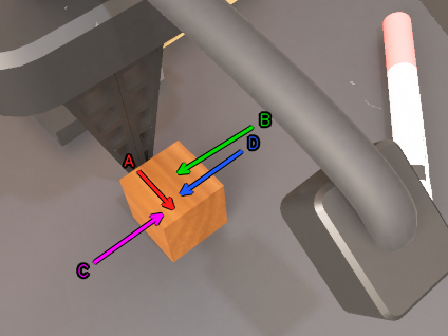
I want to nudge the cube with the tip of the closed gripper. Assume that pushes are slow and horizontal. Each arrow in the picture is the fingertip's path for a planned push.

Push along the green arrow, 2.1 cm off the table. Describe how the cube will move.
It slides, and turns counterclockwise by about 15° (seen from above).

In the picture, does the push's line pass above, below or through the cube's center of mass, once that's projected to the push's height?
Above it

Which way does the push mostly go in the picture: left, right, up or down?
left
